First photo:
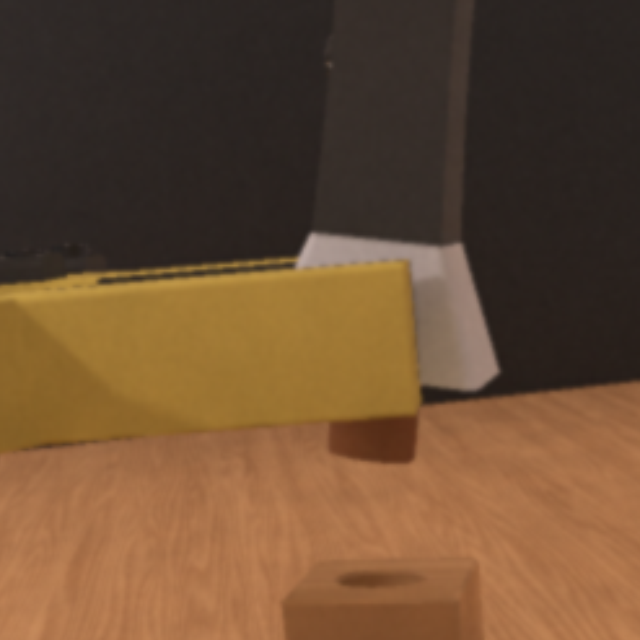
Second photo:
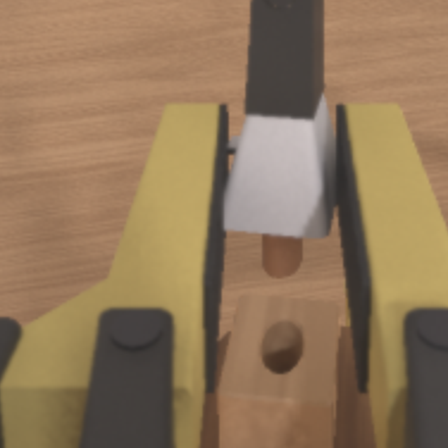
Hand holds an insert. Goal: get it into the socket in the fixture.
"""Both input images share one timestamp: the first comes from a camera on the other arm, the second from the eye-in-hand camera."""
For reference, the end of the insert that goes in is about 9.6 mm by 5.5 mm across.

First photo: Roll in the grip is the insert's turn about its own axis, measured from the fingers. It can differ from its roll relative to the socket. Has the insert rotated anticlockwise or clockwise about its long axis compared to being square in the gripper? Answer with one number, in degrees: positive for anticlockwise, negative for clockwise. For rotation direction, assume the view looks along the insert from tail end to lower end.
-9

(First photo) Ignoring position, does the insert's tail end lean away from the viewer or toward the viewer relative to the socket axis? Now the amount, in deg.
toward, 3°

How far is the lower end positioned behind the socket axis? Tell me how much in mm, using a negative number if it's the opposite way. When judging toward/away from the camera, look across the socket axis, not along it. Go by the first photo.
0.1

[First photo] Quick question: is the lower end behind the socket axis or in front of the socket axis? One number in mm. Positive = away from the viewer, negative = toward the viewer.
0.1

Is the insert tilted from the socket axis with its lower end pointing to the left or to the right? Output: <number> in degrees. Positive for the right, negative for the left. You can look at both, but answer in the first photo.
-10

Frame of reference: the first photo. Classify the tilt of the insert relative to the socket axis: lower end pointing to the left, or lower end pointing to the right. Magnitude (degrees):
left, 10°
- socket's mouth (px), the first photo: (382,577)
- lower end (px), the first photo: (370,456)
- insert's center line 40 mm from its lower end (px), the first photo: (402,50)
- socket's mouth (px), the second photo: (282,343)
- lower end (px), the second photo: (282,261)
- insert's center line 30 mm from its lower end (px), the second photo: (287,46)
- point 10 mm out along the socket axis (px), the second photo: (282,283)
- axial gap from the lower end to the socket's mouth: 13.7 mm
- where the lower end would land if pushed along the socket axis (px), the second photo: (281,343)
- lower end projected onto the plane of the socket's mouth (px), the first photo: (382,577)
